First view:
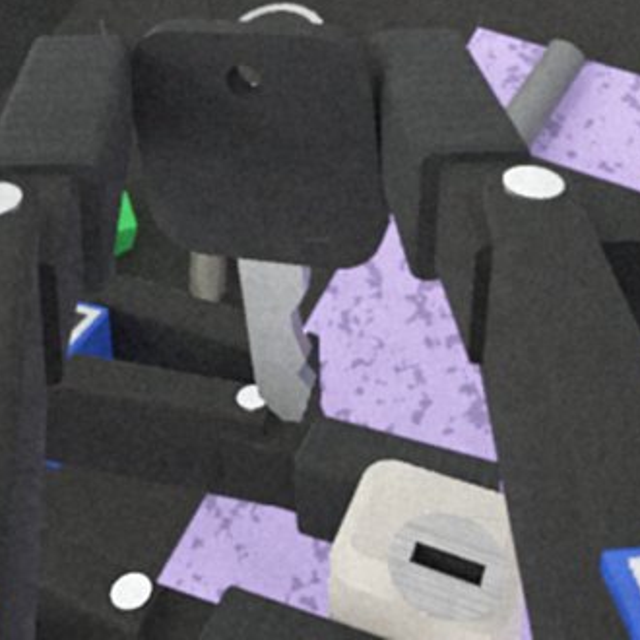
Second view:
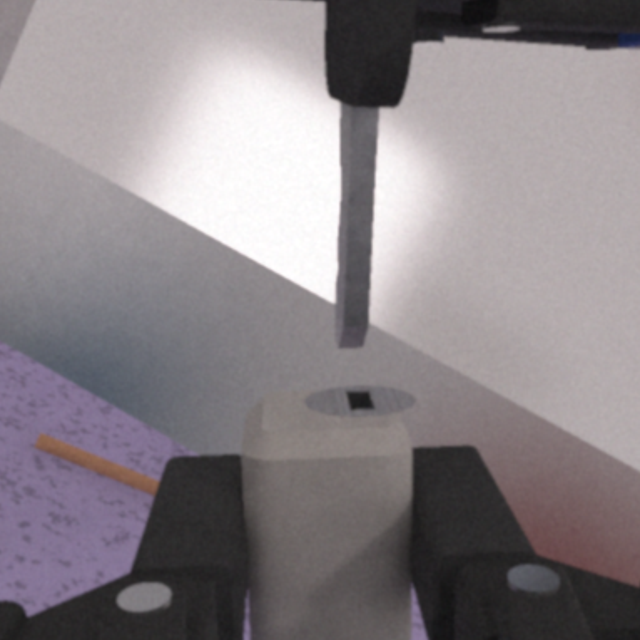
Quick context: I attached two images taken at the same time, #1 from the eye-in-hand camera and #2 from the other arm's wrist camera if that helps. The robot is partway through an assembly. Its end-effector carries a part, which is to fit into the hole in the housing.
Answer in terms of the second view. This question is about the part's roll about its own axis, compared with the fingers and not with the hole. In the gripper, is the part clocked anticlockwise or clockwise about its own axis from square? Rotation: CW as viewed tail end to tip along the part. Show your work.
Across its tip, its midline runs from [336, 344] to [360, 344]
Square in the fingers, that would run from [338, 345] to [359, 342]
So it's rolled about 23° clockwise
=> clockwise
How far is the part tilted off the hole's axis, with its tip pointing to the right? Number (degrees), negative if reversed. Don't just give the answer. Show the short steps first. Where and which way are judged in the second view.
Tip at [348, 344]
20 mm back along its center line: [357, 133]
If it were straight, that would be at [345, 132]
The difference has a component of 12.3 px to the right
At about 10.94 px/mm, that's 12.3 / 10.94 = 1.1 mm
Its tail end leans asin(1.1 / 20) = 3° that way, so its tip points to the left
=> -3
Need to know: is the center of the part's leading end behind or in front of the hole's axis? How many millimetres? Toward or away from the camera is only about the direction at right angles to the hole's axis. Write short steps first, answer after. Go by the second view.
The second view: tip at [348, 344], hole at [360, 400]
The first view: tip at [293, 413], hole at [447, 563]
Let g be the gap along the axis, d the offset away from the second view's camera, and s the offset to the right in the second view
s ≈ -1.1 mm
In the second view it looks 5.5 mm out along the axis: 0.96 g + 0.28 d = 5.5
In the first view it looks -19.5 mm across the axis (right is positive): 0.97 d - 0.26 s = -19.5
Solving: g = 11.7 mm, d = -20.4 mm
=> in front, 20.4 mm
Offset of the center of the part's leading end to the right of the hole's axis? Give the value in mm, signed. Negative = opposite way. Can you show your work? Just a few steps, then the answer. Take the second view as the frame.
Tip at [348, 344], hole at [360, 400]
Gap along the axis ≈ 11.6 mm
Pushed straight in, it lands at [350, 457]
Its miss has a component of 10.1 px to the left
Scale that way ≈ 8.89 px/mm
Offset = 10.1 / 8.89 = 1.1 mm
=> -1.1
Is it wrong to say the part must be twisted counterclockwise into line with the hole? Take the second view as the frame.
Yes
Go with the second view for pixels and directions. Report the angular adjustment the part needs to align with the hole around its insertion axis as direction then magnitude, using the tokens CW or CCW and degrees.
CW 4
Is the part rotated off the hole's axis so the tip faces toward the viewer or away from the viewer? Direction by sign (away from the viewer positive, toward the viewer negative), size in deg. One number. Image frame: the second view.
6
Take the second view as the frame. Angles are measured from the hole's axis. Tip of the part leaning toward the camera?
No
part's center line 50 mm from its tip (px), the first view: [243, 31]
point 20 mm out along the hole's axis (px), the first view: [458, 422]
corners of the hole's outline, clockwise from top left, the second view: [345, 391], [369, 391], [375, 409], [350, 410]
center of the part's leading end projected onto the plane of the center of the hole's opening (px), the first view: [292, 489]
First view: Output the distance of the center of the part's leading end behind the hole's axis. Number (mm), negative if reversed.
8.5
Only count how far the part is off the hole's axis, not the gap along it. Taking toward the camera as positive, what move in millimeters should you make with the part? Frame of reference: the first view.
8.5 mm
